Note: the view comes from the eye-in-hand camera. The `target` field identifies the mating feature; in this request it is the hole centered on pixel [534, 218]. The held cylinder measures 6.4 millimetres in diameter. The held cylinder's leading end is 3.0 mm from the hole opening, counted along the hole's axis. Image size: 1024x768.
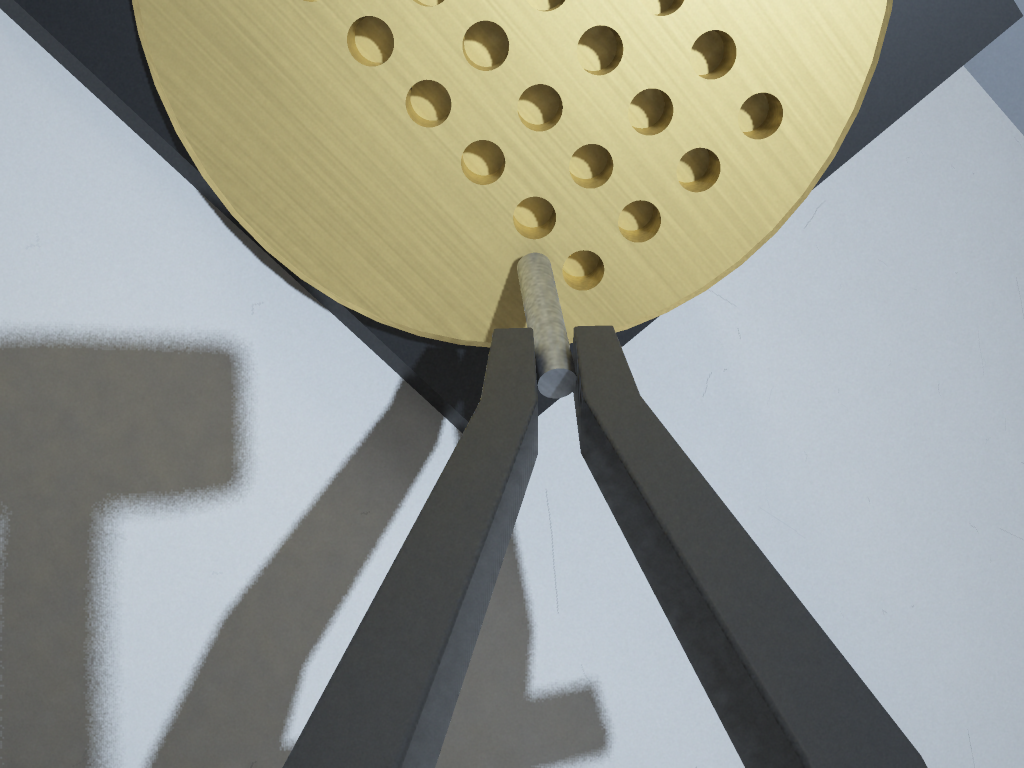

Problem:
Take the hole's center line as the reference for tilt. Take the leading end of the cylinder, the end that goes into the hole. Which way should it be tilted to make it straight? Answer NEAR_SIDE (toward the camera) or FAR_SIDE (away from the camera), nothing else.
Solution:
FAR_SIDE
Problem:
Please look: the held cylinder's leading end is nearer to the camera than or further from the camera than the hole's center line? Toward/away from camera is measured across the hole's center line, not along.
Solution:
further
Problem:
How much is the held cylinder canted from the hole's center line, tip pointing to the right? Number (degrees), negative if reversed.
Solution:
-2
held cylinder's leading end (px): (533, 267)
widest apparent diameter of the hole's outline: 43 px
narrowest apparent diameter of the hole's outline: 42 px
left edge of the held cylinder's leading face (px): (517, 270)
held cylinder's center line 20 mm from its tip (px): (547, 333)
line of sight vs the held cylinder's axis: 35°
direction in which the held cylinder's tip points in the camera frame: [-0.10, -0.67, 0.74]
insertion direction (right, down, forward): [-0.02, -0.42, 0.91]
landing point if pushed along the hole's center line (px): (533, 262)
